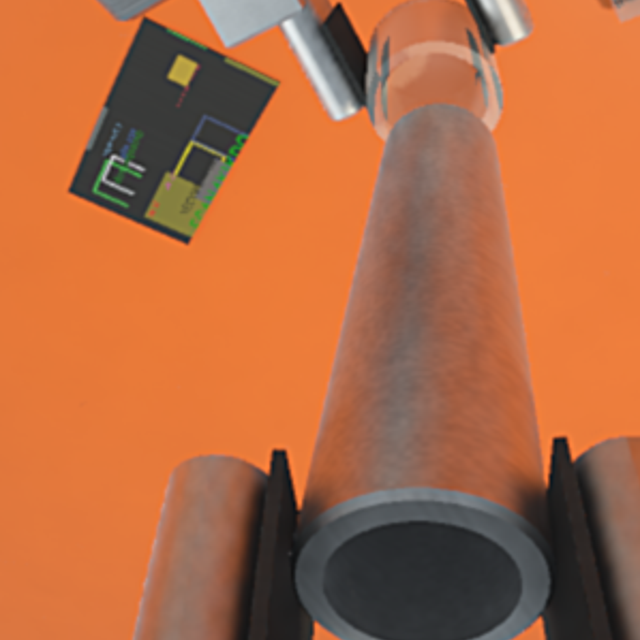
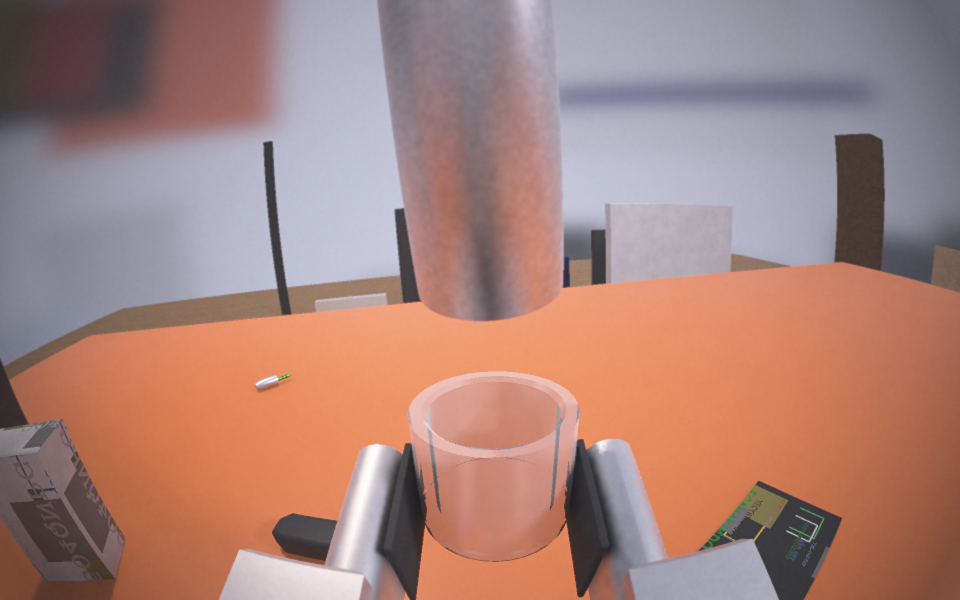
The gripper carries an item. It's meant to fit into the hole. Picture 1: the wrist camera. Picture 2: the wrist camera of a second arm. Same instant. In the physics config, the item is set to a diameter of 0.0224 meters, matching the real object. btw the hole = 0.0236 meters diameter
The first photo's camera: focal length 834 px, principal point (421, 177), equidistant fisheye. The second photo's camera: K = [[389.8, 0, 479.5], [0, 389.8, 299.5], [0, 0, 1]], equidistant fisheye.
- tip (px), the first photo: (440, 158)
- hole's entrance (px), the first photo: (435, 102)
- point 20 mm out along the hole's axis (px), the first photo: (440, 153)
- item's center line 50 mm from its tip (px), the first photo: (435, 277)
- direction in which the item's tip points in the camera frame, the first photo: [0.03, -0.35, 0.93]
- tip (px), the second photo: (490, 282)
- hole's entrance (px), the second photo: (493, 406)
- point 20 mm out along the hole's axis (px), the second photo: (490, 294)
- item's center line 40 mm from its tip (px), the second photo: (465, 11)
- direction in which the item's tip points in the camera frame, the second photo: [0.09, 0.87, 0.49]
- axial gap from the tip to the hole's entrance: 22 mm
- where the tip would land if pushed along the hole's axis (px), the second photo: (493, 407)
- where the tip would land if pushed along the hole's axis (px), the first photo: (434, 101)
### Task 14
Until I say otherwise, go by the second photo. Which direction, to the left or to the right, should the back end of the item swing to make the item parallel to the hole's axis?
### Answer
right
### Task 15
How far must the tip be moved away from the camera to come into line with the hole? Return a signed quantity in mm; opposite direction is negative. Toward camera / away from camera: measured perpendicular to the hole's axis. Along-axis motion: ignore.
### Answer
0
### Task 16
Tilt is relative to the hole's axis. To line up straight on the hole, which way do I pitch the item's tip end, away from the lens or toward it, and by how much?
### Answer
Toward the lens, 15°
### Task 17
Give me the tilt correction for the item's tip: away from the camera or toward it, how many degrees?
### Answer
Toward the camera, 15°
